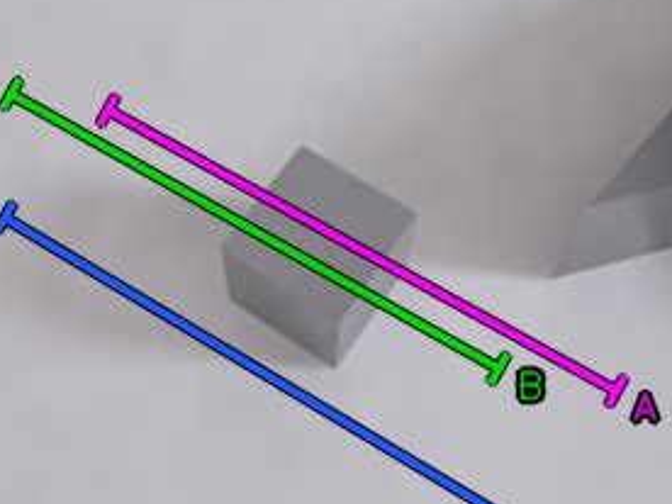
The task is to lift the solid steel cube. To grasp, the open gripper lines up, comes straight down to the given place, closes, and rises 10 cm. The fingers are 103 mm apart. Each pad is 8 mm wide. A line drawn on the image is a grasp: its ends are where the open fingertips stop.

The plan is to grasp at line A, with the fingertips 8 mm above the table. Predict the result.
It's held firmly, and lifts cleanly.
